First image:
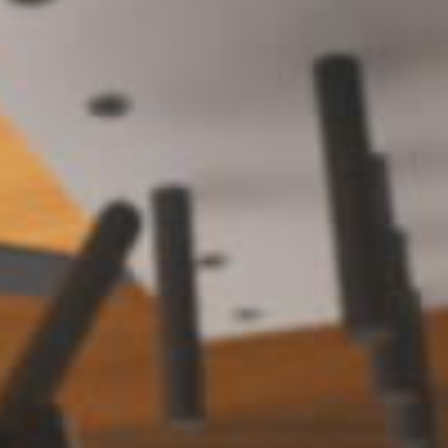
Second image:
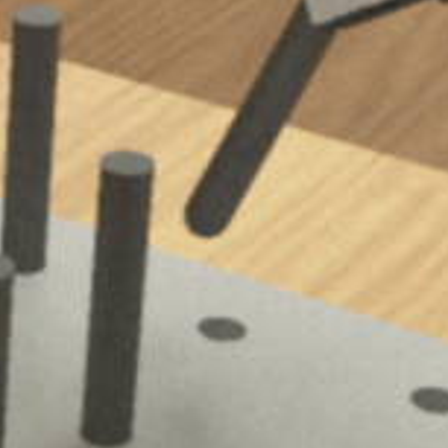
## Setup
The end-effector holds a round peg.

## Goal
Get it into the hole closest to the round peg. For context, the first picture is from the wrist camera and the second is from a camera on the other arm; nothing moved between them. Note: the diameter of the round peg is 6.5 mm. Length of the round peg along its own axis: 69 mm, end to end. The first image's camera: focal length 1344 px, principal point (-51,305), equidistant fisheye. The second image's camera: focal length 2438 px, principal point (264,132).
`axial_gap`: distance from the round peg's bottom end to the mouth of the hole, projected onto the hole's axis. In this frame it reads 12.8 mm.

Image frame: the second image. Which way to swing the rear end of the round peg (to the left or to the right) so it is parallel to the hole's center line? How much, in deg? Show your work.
Tip at (195,235)
30 mm back along its center line: (306,38)
If it were straight, that would be at (214,28)
The difference has a component of 92.6 px to the right
At about 7.78 px/mm, that's 92.6 / 7.78 = 11.9 mm
Its rear end leans asin(11.9 / 30) = 23° that way, so its tip points to the left
So: 23° left
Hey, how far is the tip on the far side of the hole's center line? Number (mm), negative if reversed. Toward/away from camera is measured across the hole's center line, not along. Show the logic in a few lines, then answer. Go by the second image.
The second image: tip at (195,235), hole at (222,329)
The first image: tip at (130,205), hole at (111,106)
Let g be the gap along the axis, d the offset away from the second image's camera, and s the offset to the right in the second image
s ≈ -4.7 mm
In the second image it looks 12.0 mm out along the axis: 0.87 g + 0.5 d = 12.0
In the first image it looks 1.8 mm across the axis (right is positive): -0.76 d - 0.65 s = 1.8
Solving: g = 12.8 mm, d = 1.7 mm
So: +1.7
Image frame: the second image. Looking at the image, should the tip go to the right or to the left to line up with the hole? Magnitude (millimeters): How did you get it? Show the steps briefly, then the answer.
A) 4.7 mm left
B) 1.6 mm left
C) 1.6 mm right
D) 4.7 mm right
Tip at (195,235), hole at (222,329)
Gap along the axis ≈ 12.8 mm
Pushed straight in, it lands at (187,319)
Its miss has a component of 35.3 px to the left
Scale that way ≈ 7.47 px/mm
Offset = 35.3 / 7.47 = 4.7 mm
So: D
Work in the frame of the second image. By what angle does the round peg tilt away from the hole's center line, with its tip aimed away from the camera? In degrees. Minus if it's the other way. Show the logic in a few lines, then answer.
If it were straight, the round peg would be seen about 62° from end-on
It's seen about 80° from end-on
Its rear end leans 80 - 62 = 18° further from the camera, so its tip points nearer to the camera
So: -18
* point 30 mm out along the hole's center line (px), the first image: (122,313)
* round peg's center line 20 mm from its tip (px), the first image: (64,324)
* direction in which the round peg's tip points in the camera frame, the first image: [0.48, -0.80, 0.35]
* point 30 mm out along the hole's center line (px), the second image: (242,128)
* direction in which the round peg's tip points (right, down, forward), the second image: [-0.48, 0.87, 0.12]
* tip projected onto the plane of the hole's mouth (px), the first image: (125,121)
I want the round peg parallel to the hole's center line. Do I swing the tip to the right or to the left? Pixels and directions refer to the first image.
left
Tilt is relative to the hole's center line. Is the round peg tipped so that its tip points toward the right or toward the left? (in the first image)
Its tip points toward the right.
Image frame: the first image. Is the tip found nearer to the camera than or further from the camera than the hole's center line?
further
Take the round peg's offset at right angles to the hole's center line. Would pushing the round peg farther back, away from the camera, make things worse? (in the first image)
Yes
